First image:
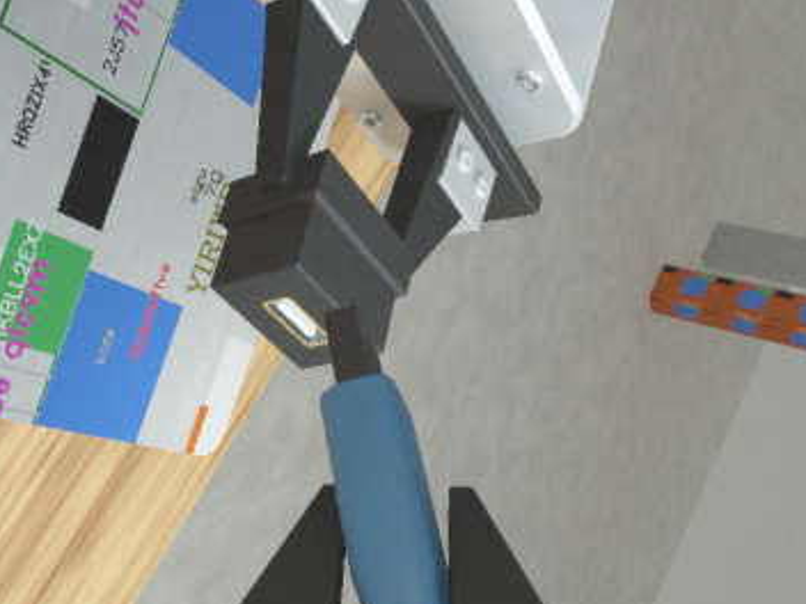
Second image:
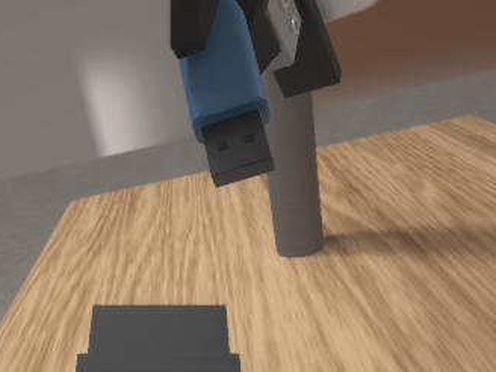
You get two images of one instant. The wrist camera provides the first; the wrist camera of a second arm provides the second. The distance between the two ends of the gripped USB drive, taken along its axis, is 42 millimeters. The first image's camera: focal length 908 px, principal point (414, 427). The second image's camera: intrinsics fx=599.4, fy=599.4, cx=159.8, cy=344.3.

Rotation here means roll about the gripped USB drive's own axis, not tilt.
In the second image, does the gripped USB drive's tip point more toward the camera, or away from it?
Toward

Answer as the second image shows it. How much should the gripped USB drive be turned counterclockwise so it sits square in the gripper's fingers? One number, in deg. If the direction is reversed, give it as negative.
13

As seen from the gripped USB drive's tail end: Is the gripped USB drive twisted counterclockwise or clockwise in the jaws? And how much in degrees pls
Counterclockwise, 13 degrees
